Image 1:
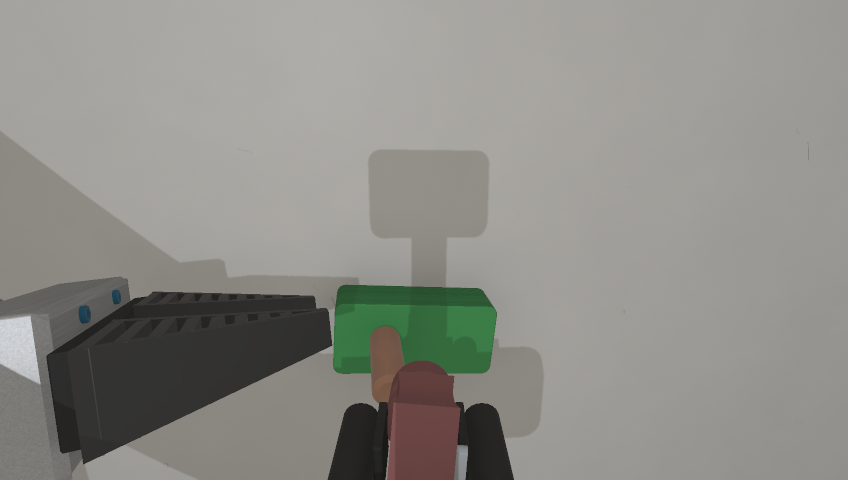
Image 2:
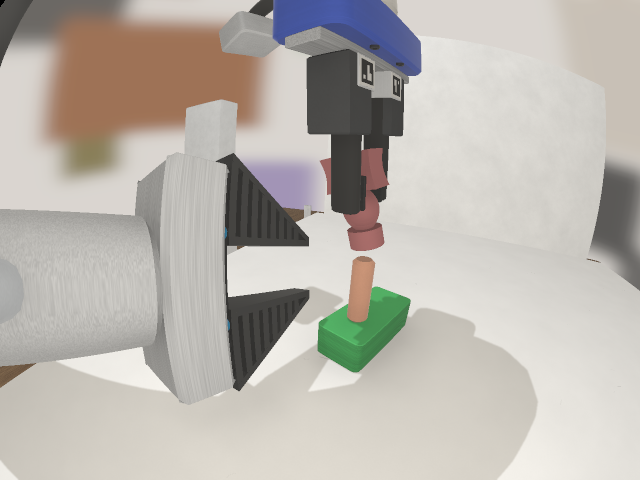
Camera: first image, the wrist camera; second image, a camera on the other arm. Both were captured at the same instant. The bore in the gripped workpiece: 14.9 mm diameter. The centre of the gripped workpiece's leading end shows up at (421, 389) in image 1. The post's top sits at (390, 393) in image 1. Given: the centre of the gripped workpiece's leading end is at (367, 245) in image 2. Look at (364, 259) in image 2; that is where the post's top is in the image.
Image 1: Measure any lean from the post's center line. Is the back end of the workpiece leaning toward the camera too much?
Yes
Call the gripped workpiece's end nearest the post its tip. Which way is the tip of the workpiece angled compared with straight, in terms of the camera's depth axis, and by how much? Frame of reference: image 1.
Away from the camera, 14°
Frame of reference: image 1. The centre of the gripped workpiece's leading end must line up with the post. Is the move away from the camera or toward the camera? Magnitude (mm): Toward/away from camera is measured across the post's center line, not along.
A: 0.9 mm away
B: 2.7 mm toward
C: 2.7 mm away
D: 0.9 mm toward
C
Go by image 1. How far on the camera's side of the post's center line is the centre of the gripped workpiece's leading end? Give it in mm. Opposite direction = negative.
2.7
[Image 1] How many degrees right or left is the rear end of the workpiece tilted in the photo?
6° left.
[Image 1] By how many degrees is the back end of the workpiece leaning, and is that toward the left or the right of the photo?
6°, toward the left.
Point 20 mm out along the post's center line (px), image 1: (394, 429)
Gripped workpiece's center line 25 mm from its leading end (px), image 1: (421, 420)
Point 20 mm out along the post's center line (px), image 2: (367, 226)
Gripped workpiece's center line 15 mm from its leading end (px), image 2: (363, 222)
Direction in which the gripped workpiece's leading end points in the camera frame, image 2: [0.21, 0.93, 0.30]
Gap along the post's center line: 5.2 mm
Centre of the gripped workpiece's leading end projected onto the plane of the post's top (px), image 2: (366, 252)
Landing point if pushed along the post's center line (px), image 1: (419, 381)
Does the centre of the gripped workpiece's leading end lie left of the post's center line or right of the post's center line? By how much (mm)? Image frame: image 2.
1.0 mm right
